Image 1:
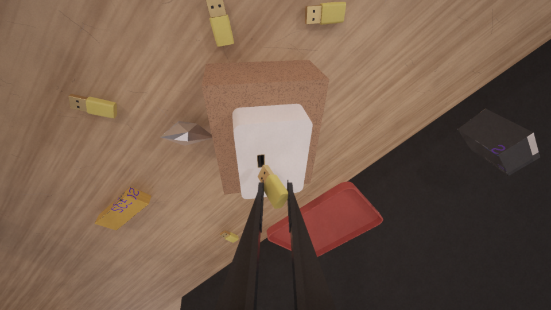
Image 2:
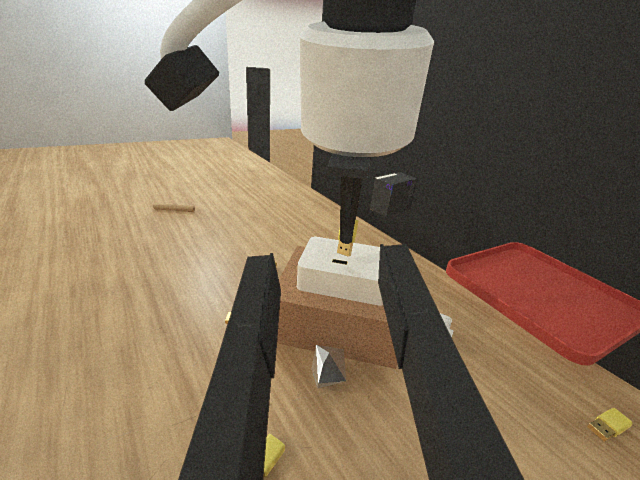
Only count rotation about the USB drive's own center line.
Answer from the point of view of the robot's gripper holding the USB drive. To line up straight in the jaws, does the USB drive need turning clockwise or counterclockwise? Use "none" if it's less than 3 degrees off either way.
counterclockwise
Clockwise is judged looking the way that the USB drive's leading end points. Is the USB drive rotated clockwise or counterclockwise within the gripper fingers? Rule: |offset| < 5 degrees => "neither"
clockwise
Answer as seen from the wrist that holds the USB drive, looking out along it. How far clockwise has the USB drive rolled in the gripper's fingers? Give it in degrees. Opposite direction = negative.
+26
